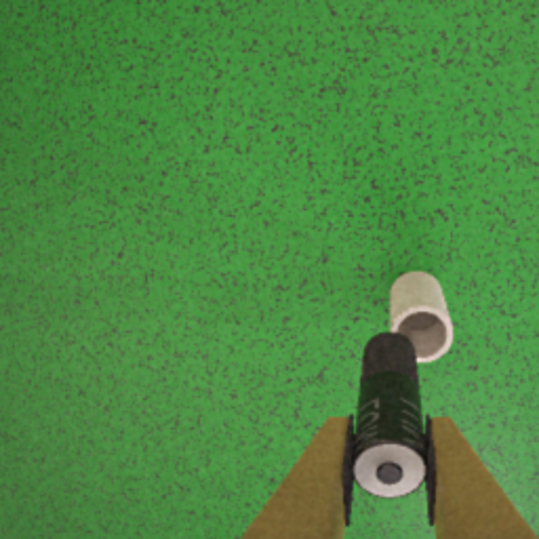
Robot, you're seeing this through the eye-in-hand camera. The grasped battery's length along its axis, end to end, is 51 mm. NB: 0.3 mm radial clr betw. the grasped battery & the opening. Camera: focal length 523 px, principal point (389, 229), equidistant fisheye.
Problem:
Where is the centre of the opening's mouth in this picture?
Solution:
(421, 335)

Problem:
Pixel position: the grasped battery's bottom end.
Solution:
(389, 354)

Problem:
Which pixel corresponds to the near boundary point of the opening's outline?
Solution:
(420, 311)

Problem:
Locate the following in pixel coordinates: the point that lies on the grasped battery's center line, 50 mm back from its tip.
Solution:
(389, 471)

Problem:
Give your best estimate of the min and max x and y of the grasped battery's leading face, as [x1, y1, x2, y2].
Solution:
[363, 330, 416, 377]

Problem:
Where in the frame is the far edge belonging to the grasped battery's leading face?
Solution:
(391, 377)

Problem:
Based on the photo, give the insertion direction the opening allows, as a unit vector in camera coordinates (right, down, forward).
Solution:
[0.00, -0.22, 0.98]

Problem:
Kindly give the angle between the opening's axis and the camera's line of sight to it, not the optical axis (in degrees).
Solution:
24 degrees

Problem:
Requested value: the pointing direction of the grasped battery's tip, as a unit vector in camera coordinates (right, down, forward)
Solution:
[0.00, -0.22, 0.98]

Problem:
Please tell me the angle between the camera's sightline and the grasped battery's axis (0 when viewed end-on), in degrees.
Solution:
26 degrees

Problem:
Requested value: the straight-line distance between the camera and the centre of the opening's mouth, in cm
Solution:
15.2 cm

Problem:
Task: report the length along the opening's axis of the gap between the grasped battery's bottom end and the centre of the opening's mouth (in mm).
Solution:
10.8 mm

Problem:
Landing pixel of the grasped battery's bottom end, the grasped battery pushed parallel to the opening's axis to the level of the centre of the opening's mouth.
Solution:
(389, 338)

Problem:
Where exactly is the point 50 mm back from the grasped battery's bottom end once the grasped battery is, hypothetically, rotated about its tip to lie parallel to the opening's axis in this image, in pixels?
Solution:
(389, 471)

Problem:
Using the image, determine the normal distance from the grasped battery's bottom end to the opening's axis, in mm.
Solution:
9.3 mm
